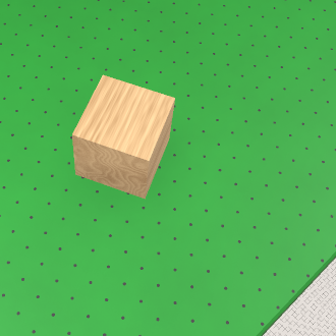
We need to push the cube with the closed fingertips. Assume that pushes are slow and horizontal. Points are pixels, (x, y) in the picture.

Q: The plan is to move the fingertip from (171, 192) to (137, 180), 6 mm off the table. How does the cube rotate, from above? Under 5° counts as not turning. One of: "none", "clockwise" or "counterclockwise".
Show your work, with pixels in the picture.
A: In the picture, it goes mostly left.
The center of mass is at (124, 137). Projected to the push's height, it's at (123, 153).
The push's line passes below the center of mass.
Pushing left, below the center of mass, turns it clockwise.
Answer: clockwise
